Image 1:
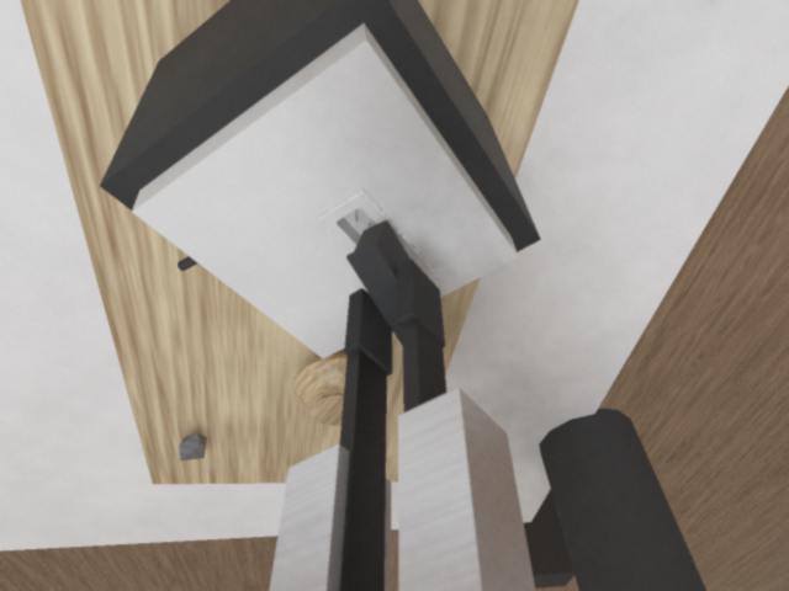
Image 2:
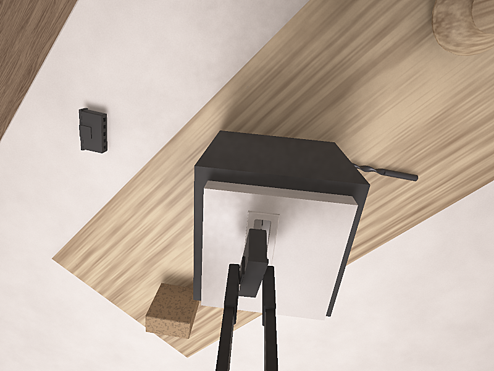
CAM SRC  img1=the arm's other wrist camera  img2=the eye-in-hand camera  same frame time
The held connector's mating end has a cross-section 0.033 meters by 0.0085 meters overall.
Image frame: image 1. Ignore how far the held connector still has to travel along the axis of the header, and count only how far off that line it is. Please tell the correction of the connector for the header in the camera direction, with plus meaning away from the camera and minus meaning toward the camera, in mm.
-2.0 mm
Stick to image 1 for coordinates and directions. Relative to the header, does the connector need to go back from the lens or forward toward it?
Forward toward the lens, 2.0 mm.
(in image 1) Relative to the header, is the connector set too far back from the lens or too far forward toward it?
Too far back from the lens, 2.0 mm.
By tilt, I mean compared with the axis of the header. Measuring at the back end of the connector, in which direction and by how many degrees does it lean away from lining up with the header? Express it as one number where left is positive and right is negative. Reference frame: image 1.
+12°
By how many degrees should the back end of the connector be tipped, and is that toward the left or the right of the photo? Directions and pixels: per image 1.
12°, toward the right.
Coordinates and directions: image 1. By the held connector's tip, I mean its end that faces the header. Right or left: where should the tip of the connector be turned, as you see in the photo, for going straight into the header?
left
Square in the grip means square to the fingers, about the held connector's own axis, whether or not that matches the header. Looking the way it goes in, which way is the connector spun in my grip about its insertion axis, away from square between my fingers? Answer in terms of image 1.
Clockwise
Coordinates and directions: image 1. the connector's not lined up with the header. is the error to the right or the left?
to the right
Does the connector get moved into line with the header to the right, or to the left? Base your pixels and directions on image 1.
left
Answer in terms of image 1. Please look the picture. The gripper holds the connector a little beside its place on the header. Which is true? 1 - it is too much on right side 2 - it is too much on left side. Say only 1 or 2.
1
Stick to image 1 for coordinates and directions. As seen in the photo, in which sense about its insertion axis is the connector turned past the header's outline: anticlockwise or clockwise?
clockwise
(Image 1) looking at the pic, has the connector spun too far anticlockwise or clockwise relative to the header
clockwise
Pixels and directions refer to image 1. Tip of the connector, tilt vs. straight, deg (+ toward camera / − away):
-15°
